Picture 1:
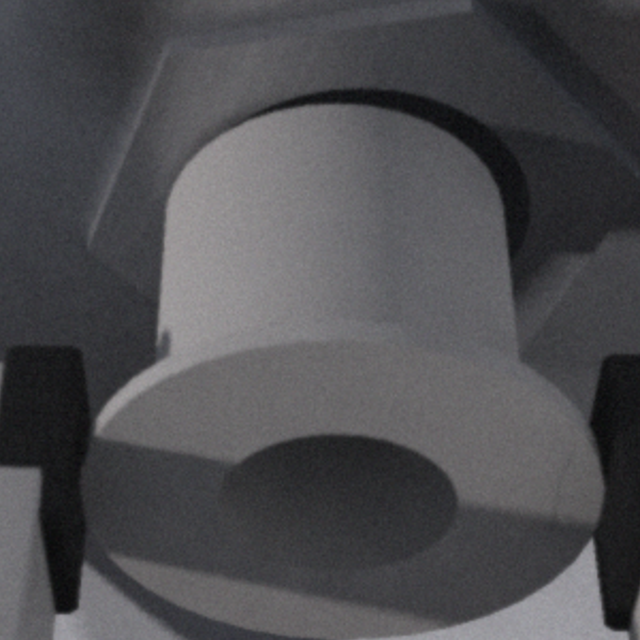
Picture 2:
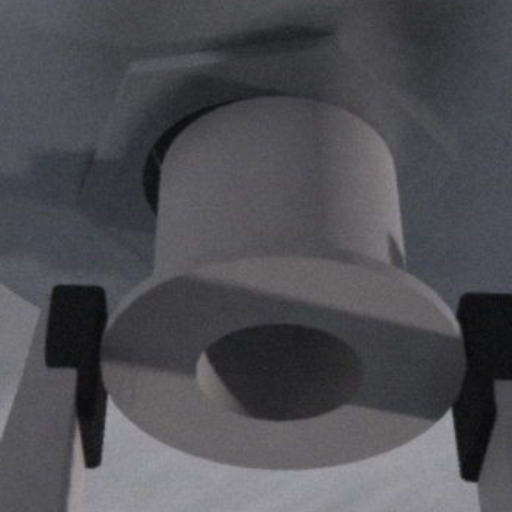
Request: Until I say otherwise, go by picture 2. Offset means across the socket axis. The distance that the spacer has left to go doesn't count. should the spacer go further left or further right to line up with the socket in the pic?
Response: further left
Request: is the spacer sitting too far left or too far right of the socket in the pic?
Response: too far right
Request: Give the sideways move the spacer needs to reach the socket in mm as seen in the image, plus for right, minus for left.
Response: -2.2 mm
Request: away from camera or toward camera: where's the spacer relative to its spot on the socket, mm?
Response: toward camera, 0.7 mm
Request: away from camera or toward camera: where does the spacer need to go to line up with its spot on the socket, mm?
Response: away from camera, 0.7 mm
